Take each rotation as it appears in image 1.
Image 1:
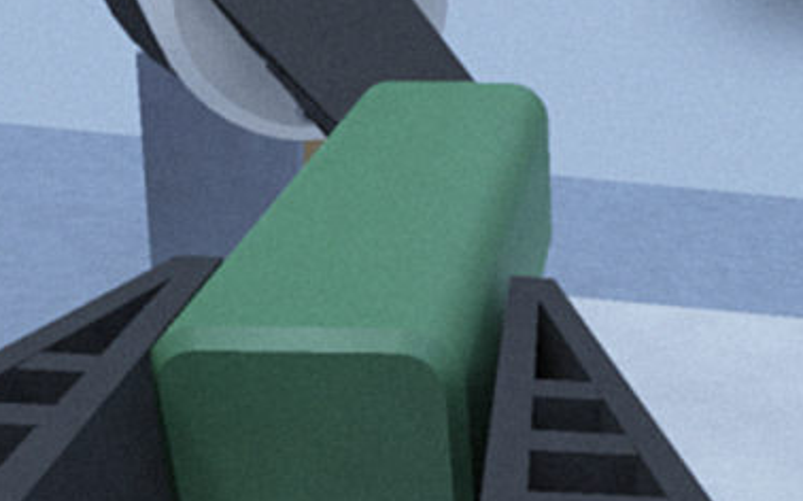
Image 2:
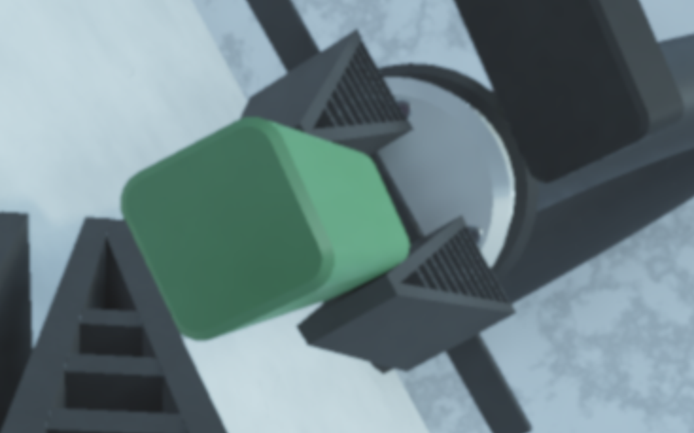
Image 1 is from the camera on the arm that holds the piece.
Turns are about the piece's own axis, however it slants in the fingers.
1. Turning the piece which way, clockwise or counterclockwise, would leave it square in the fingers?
clockwise
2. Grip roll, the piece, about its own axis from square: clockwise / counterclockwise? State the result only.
counterclockwise
